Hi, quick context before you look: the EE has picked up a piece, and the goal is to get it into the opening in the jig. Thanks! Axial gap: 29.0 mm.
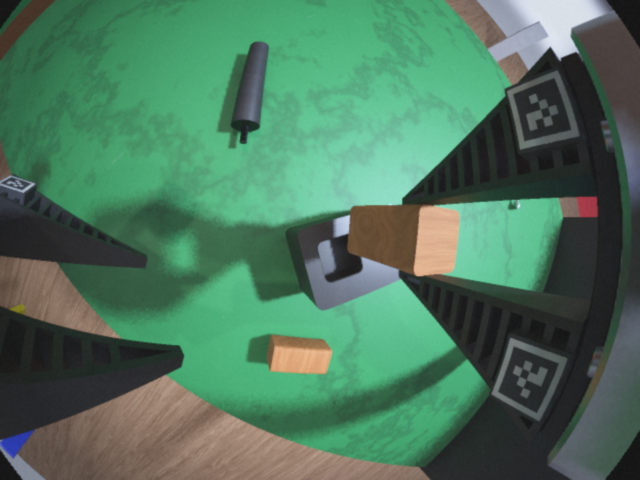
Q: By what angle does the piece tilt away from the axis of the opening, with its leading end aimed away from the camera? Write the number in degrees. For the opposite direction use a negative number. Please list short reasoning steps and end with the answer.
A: If it were straight, the piece would be seen about 30° from end-on
It's seen about 34° from end-on
Its tail end leans 34 - 30 = 4° further from the camera, so its leading end points nearer to the camera
Answer: -4
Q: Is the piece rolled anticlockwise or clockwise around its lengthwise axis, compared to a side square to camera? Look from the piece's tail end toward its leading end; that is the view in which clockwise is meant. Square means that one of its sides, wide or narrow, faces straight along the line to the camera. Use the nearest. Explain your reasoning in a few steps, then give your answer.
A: Across its leading end, its midline runs from x=367, y=253 to x=370, y=207
Square to the camera, that would run from x=365, y=253 to x=372, y=207
So it's rolled about 4° anticlockwise
Answer: anticlockwise
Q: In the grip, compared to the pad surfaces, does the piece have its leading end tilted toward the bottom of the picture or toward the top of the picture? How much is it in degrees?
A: up, 4°
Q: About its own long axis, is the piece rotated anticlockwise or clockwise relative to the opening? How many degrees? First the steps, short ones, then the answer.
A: Across its leading end, its midline runs from x=367, y=253 to x=370, y=207
Matched to the opening, that would run from x=372, y=252 to x=364, y=207
So it's rolled about 18° clockwise
Answer: clockwise, 18°
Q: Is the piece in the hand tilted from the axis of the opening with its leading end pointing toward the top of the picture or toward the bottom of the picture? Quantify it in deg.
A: up, 3°
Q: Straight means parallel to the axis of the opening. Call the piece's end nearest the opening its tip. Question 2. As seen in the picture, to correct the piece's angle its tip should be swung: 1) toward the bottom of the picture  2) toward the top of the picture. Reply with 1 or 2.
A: 1
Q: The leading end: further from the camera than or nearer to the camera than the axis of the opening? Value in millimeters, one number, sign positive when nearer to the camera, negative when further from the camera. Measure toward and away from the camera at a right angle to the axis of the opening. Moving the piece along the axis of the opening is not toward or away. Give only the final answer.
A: -0.6
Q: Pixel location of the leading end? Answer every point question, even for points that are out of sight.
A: x=369, y=230
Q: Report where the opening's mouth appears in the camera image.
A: x=341, y=257
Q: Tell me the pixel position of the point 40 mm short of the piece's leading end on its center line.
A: x=424, y=238
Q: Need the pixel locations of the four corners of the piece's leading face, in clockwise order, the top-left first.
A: x=350, y=204, x=388, y=209, x=385, y=253, x=346, y=253
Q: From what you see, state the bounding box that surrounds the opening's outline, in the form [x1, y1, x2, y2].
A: [316, 232, 363, 284]
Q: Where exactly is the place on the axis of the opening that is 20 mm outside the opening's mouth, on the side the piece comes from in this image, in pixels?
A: x=354, y=262
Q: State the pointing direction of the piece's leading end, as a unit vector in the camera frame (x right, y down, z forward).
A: [-0.35, -0.11, 0.93]
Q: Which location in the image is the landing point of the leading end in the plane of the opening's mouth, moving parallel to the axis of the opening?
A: x=346, y=229
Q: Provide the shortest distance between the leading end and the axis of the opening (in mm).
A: 18.5 mm
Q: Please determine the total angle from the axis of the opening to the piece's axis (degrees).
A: 6°
